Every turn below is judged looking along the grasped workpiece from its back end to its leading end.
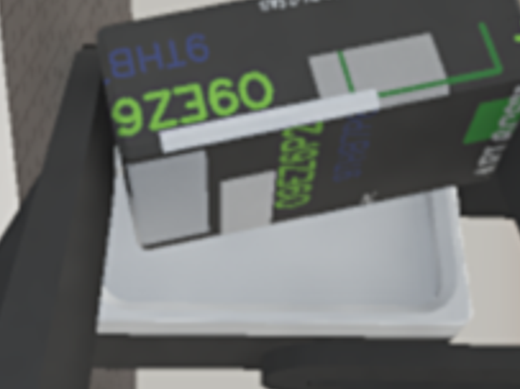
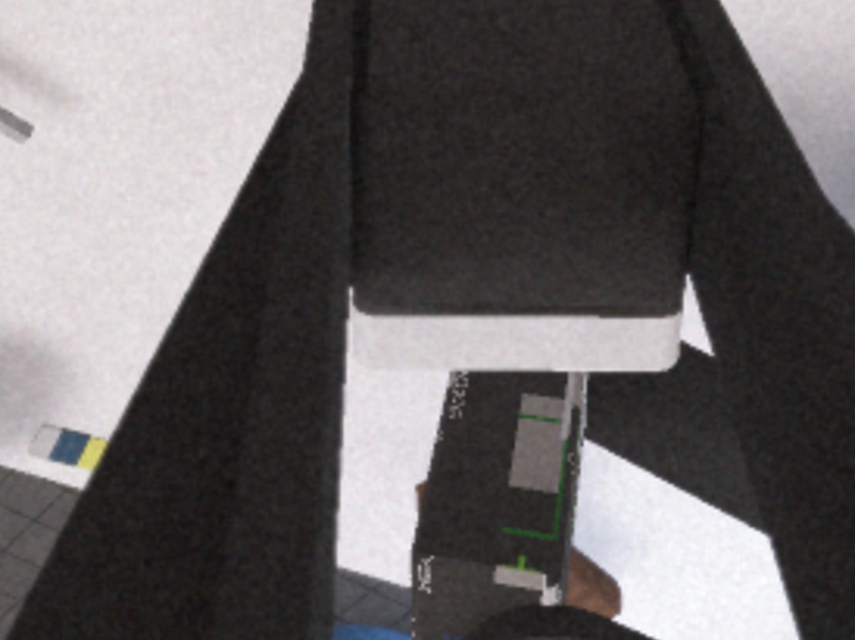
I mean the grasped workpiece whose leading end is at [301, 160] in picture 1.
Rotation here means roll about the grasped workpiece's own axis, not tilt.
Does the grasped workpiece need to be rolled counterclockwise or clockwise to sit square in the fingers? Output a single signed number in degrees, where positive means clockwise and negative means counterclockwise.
12
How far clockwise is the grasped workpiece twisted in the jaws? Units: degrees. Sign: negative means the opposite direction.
-12
